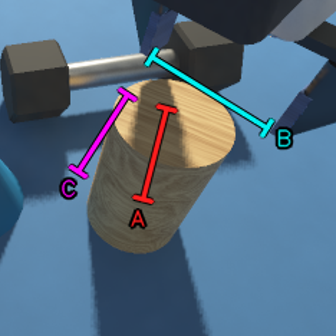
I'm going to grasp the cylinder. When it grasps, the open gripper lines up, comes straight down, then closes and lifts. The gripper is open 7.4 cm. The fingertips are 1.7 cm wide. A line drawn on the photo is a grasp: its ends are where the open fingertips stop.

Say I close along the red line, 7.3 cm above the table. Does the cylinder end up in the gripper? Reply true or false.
true
